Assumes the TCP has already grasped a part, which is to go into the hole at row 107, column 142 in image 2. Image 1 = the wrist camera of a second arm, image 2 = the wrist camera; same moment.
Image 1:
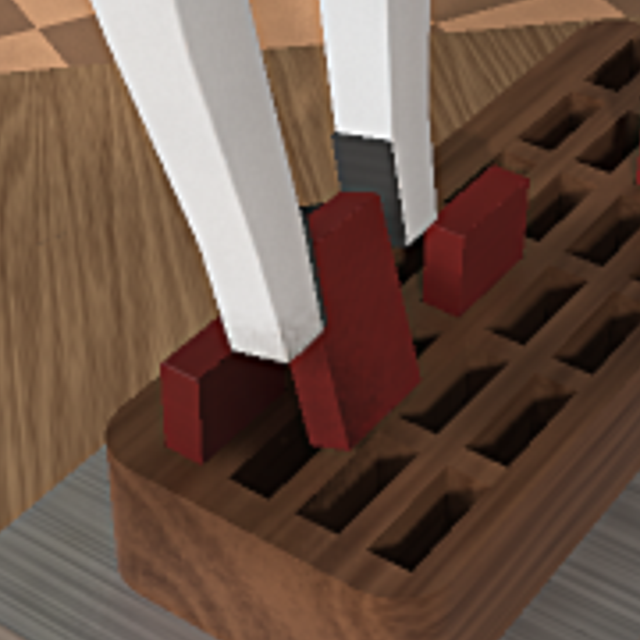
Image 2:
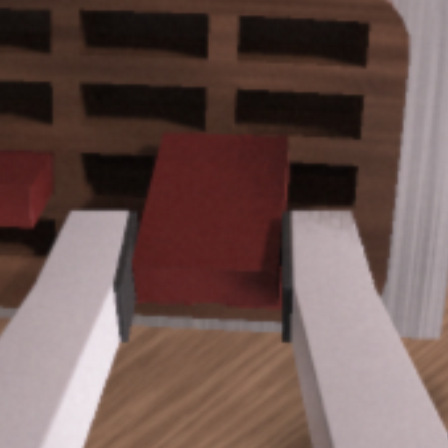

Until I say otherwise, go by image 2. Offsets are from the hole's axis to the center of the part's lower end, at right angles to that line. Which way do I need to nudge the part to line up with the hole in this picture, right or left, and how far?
Left, 16 mm
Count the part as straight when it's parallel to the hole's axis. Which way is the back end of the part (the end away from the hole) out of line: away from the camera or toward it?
Away from the camera
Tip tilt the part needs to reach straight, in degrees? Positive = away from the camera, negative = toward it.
+18°
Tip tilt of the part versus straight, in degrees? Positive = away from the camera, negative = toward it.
-18°
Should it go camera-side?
Yes.
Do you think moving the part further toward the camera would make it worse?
No
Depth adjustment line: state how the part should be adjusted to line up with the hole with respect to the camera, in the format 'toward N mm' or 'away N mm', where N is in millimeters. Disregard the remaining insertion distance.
toward 3 mm
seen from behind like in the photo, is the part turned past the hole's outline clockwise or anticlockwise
anticlockwise
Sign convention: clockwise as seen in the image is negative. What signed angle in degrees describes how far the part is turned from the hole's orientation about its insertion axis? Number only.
3
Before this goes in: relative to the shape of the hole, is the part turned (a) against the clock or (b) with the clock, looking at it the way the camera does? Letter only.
a
